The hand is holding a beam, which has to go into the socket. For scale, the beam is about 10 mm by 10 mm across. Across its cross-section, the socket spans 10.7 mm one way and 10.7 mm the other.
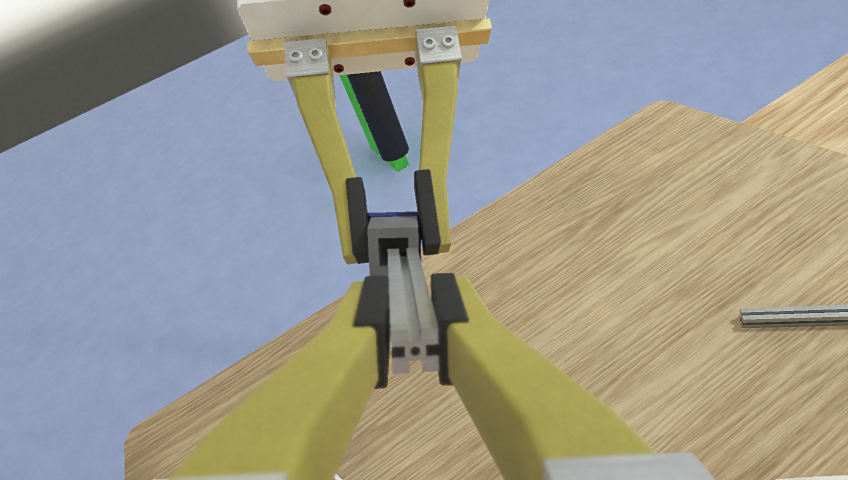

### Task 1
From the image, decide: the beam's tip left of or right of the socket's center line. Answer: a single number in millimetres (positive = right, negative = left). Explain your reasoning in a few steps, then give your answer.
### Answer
Leading end at (403, 262), socket at (393, 252)
Gap along the axis ≈ 8.8 mm
Pushed straight in, it lands at (403, 255)
Its miss has a component of 9.6 px right
Scale that way ≈ 2.81 px/mm
Offset = 9.6 / 2.81 = 3.4 mm
Final answer: 3.4
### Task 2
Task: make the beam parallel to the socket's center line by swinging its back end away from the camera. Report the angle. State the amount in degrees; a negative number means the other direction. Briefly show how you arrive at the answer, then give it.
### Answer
If it were straight, the beam would be seen about 16° from end-on
It's seen about 16° from end-on
Its back end leans 16 - 16 = 0°
Final answer: 0
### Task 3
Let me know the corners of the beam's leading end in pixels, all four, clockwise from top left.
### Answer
(387, 249), (417, 247), (418, 275), (388, 277)
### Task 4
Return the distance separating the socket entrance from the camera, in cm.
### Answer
17.7 cm
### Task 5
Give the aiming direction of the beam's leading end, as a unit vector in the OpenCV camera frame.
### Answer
[-0.08, -0.24, 0.97]
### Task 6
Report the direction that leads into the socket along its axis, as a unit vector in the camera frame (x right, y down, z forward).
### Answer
[-0.04, -0.23, 0.97]
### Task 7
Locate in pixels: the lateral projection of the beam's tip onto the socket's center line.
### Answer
(393, 259)
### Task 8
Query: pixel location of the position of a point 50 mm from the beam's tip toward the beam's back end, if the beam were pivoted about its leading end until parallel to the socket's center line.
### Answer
(402, 320)
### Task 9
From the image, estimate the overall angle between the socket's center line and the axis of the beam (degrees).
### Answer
2 degrees
